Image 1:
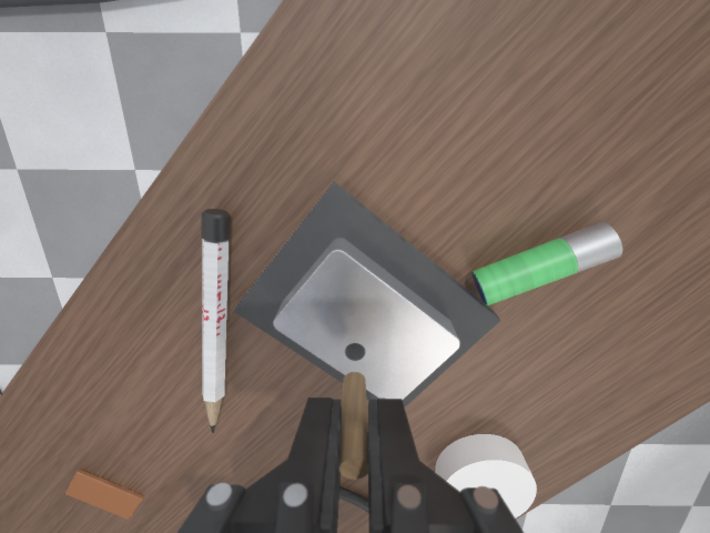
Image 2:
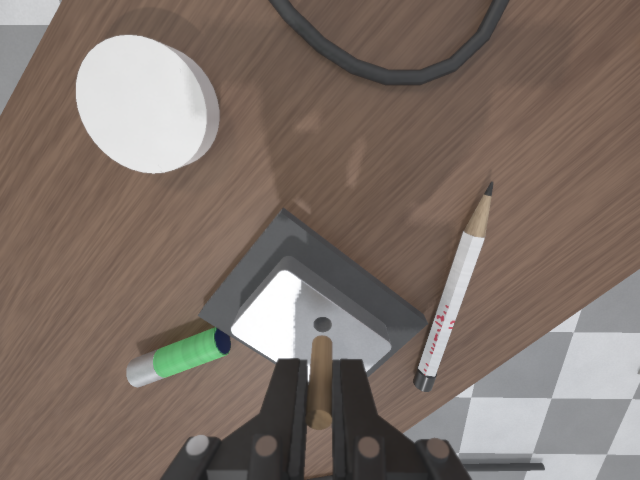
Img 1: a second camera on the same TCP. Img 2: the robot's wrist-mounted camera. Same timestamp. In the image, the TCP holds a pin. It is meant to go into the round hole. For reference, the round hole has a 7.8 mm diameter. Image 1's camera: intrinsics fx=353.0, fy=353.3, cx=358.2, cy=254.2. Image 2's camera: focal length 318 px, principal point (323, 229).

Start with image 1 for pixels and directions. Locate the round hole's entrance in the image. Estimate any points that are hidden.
(355, 352)
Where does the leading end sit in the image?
(354, 380)
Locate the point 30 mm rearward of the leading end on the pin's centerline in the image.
(354, 461)
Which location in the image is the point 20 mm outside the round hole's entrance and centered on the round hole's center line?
(354, 389)
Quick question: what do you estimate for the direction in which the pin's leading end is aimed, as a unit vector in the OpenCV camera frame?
[-0.01, -0.37, 0.93]
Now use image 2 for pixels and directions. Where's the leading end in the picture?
(322, 343)
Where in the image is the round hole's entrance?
(322, 324)
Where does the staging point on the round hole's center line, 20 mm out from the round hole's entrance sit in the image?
(322, 359)
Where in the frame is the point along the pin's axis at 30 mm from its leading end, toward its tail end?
(318, 413)
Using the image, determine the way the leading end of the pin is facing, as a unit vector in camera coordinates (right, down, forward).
[0.03, -0.33, 0.94]
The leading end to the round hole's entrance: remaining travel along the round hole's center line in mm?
13.7 mm
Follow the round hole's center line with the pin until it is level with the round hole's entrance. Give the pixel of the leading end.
(322, 321)
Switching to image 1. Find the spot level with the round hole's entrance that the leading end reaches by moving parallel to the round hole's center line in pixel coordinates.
(355, 355)
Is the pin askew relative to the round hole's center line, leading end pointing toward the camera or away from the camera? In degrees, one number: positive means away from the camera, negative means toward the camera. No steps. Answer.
-1.0
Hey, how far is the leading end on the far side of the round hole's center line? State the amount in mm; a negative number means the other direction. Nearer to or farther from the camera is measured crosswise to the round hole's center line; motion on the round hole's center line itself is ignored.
+1.7
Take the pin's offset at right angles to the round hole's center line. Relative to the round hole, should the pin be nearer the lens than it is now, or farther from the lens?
Nearer
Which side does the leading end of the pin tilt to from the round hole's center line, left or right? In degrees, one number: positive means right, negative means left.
-1.2
